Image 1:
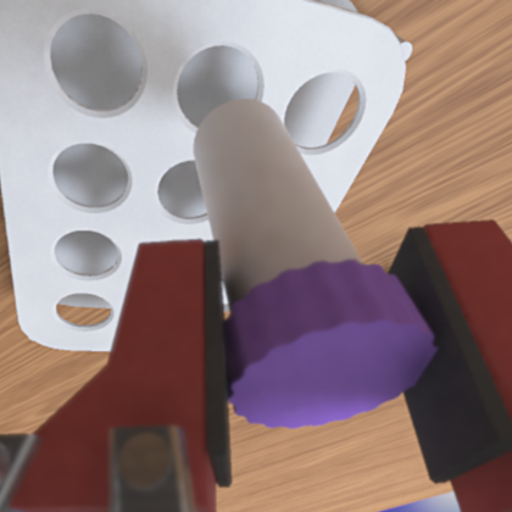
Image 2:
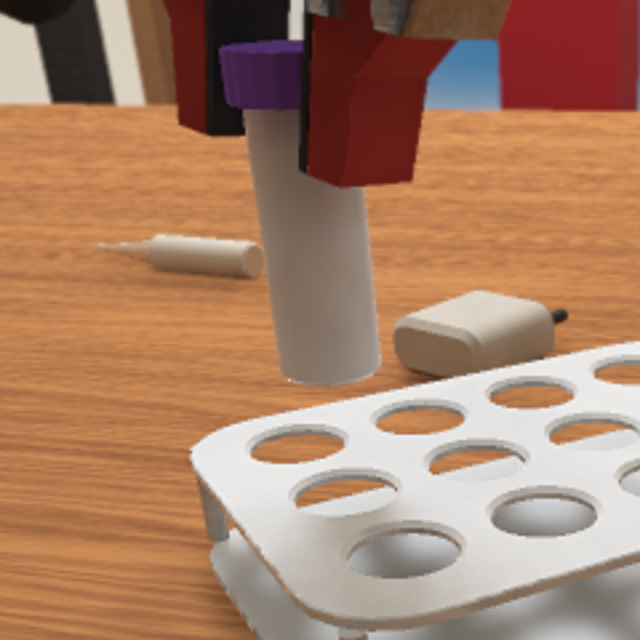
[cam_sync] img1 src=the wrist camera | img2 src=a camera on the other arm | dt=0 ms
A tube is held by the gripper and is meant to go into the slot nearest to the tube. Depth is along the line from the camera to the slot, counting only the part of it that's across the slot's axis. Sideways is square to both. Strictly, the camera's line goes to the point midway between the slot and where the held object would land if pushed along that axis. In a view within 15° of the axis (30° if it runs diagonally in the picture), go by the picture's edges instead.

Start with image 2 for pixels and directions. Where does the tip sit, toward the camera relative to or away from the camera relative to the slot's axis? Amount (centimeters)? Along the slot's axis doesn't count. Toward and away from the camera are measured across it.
0.0 cm

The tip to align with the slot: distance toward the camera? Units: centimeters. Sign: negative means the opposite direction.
0.0

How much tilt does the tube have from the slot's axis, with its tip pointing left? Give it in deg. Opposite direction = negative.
0

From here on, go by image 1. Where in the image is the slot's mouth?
x=218, y=93

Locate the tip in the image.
x=238, y=143

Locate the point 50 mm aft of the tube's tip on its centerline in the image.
x=309, y=328

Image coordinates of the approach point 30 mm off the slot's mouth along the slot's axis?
x=241, y=152

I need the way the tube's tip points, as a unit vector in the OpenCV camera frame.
[-0.13, -0.74, 0.66]

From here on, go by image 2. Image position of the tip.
x=331, y=370

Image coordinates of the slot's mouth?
x=345, y=490

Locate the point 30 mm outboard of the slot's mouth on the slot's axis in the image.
x=328, y=351

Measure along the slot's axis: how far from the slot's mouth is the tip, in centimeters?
2.6 cm

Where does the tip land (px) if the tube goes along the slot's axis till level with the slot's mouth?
x=346, y=490

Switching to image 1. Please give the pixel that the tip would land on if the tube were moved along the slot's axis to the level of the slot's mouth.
x=218, y=94
